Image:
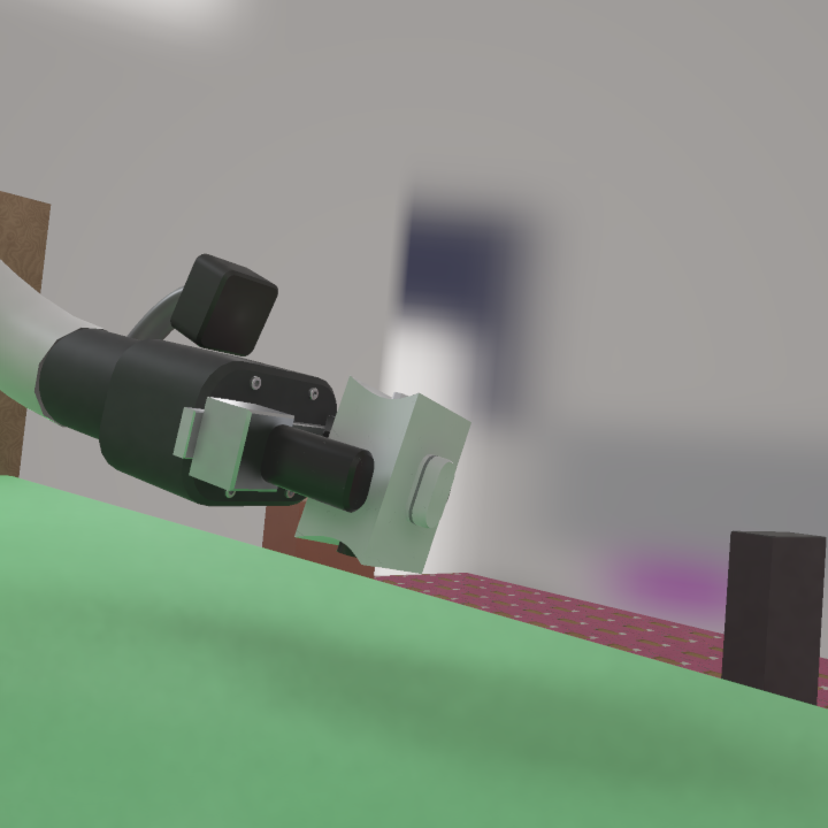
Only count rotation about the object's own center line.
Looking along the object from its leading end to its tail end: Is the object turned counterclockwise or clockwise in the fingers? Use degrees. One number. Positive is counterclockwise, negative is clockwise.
-9

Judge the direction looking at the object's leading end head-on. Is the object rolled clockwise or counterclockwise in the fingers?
clockwise

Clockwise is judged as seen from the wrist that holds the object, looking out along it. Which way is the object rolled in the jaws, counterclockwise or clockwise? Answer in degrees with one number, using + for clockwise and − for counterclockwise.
-9
